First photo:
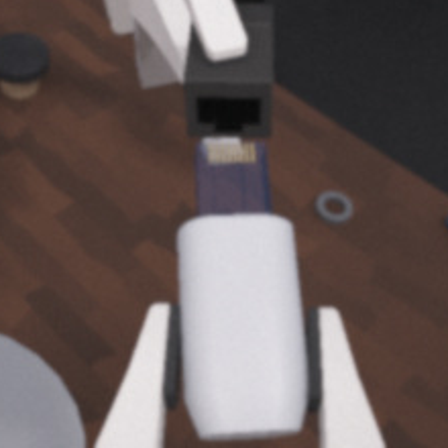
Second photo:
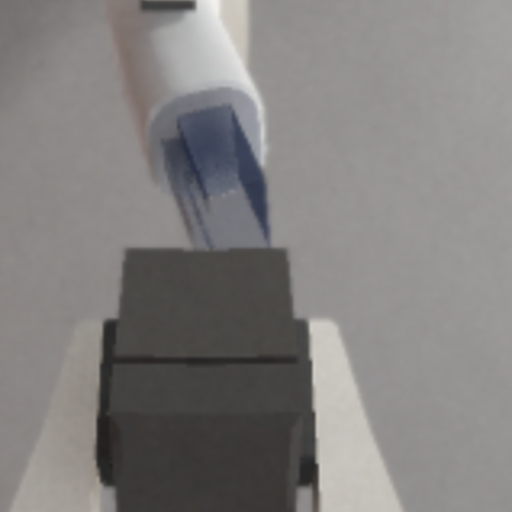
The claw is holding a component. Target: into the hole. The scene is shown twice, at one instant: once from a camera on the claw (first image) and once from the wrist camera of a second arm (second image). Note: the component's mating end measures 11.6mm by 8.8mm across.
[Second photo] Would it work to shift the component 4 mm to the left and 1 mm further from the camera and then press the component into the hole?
No. Swing the component's tail end 14° to the right and 6° further from the camera, pivoting on its tip. Roll it 6° anticlockwise, as seen from its tail end. Then make that move, and slide it straight in.
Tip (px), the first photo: (229, 150)
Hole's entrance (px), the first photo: (228, 111)
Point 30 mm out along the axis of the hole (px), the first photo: (221, 242)
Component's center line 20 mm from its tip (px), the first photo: (236, 259)
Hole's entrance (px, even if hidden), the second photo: (206, 308)
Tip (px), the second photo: (241, 225)
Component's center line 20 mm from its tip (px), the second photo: (197, 121)
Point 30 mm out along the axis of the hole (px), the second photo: (206, 149)
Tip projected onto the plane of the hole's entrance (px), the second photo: (244, 303)
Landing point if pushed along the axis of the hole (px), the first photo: (231, 96)
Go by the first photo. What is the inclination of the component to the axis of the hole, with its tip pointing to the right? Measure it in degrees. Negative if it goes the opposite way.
-6
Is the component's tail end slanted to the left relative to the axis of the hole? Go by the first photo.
No
